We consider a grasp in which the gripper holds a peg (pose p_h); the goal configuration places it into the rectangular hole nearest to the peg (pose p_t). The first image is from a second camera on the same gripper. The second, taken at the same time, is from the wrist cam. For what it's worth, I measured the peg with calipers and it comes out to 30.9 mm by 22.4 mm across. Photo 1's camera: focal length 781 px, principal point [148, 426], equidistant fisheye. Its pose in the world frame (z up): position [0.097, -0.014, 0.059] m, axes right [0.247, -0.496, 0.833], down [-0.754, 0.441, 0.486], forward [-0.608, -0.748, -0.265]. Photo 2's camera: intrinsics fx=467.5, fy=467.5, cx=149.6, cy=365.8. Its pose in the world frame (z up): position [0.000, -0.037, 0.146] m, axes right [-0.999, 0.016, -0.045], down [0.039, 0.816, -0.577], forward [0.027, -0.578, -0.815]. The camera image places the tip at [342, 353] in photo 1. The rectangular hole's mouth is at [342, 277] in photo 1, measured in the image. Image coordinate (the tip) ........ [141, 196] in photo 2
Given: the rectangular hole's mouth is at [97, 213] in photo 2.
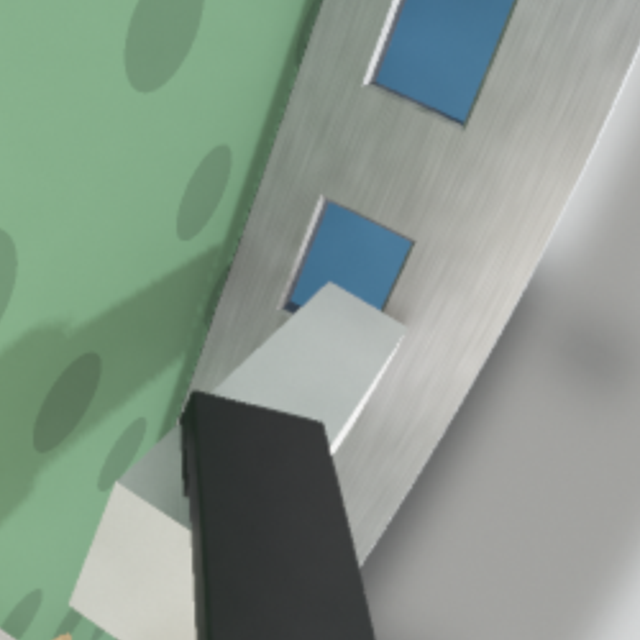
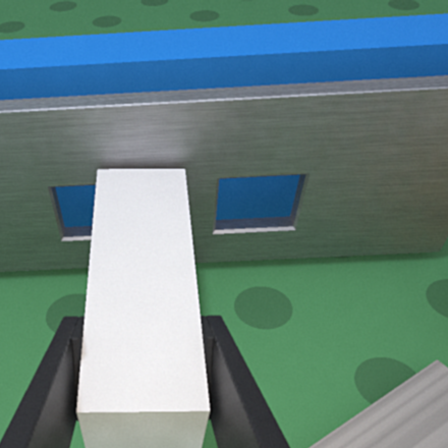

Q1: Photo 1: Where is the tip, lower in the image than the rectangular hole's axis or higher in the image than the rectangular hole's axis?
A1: lower
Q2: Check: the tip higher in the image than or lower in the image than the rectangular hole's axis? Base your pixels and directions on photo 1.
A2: lower
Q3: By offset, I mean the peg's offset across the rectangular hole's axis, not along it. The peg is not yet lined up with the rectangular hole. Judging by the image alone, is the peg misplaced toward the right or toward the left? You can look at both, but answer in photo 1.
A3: Toward the right
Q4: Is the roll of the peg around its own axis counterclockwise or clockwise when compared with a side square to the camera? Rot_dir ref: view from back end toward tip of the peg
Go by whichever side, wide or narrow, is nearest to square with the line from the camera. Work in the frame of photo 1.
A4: counterclockwise
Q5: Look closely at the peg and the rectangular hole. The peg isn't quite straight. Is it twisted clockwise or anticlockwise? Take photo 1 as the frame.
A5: clockwise
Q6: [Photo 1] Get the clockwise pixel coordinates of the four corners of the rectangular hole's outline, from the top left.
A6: [323, 200], [410, 243], [360, 351], [280, 309]
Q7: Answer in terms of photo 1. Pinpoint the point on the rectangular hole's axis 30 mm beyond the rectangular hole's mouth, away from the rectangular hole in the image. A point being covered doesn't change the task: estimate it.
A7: [302, 316]
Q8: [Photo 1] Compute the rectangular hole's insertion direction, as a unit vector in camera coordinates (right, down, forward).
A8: [0.50, -0.44, 0.75]
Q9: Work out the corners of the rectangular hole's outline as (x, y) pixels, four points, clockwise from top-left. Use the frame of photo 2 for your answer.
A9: [50, 188], [136, 184], [140, 235], [63, 239]
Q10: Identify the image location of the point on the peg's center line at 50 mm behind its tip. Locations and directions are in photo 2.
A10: [142, 294]
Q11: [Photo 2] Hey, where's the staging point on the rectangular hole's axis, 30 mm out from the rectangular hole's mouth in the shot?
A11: [93, 266]
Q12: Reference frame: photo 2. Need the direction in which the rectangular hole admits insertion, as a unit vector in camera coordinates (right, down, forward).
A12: [-0.02, -0.82, 0.58]
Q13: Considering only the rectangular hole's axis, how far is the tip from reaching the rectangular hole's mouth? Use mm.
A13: 2.4 mm
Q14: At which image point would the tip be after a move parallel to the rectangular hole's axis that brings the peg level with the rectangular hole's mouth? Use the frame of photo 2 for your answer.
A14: [141, 193]
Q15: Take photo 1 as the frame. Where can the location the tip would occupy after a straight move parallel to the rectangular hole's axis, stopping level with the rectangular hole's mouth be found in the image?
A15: [345, 350]
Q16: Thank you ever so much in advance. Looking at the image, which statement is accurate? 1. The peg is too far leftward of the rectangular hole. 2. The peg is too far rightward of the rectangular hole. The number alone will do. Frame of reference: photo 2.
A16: 2
